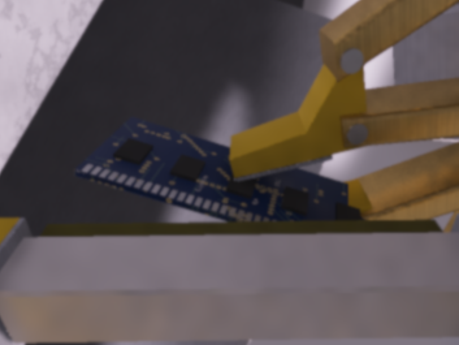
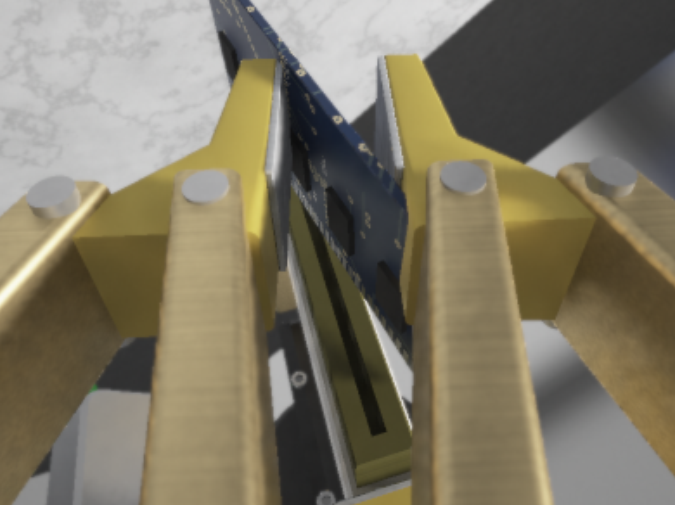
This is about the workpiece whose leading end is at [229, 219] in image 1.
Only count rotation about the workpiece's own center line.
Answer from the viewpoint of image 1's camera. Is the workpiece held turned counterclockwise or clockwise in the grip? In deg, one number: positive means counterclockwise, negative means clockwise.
-27.7
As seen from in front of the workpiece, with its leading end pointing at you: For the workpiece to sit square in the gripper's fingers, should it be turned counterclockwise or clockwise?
Counterclockwise
